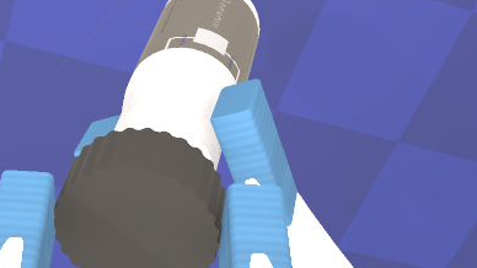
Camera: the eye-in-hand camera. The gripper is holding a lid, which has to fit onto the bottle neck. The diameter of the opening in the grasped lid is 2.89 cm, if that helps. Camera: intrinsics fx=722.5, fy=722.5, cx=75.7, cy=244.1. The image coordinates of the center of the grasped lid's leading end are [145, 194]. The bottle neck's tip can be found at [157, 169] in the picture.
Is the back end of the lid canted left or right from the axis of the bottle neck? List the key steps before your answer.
Leading end at [145, 194]
10 mm back along its center line: [136, 225]
If it were straight, that would be at [133, 225]
The difference has a component of 2.7 px right
At about 4.98 px/mm, that's 2.7 / 4.98 = 0.5 mm
Its back end leans asin(0.5 / 10) = 3° that way, so its leading end points left
So: right
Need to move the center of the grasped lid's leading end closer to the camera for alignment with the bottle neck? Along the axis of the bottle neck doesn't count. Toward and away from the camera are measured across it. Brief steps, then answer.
Leading end at [145, 194], bottle neck at [157, 169]
Gap along the axis ≈ 24.6 mm
Pushed straight on, it lands at [169, 129]
Its miss has a component of 42.1 px closer to the camera
Scale that way ≈ 3.34 px/mm
Offset = 42.1 / 3.34 = 12.6 mm
So: no
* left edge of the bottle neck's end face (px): [106, 151]
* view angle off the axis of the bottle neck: 39°
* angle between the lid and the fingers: 9°
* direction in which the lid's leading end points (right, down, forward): [0.24, -0.66, 0.71]
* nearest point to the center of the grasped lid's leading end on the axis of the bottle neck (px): [133, 235]
